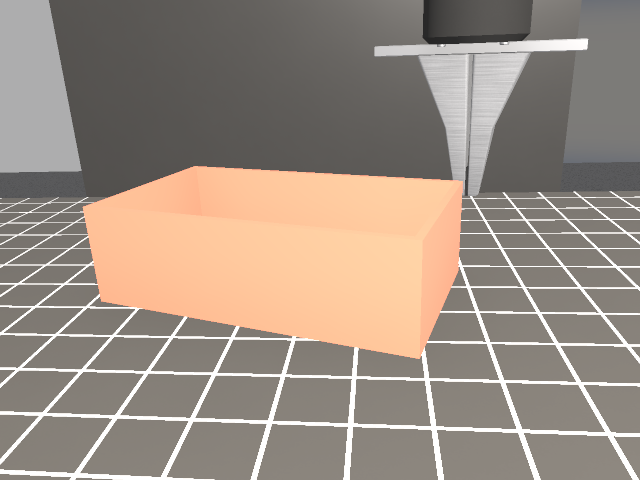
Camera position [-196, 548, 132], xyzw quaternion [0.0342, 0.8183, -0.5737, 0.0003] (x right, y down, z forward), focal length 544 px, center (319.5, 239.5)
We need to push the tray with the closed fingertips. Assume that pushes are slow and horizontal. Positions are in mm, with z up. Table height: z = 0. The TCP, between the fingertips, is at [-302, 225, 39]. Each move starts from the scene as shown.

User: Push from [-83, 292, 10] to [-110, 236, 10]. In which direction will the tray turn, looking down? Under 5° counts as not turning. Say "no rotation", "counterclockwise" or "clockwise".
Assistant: clockwise

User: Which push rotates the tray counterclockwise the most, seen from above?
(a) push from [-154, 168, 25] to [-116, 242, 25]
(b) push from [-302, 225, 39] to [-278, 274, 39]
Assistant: (a)

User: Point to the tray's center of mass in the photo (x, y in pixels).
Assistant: [283, 253]

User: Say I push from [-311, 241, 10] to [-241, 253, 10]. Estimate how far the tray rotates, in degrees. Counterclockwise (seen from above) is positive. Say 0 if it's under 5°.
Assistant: -12

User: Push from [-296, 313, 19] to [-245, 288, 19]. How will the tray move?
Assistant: It slides along with almost no turn.

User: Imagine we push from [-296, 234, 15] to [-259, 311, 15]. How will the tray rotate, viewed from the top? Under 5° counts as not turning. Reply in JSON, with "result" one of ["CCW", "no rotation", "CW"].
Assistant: {"result": "CW"}
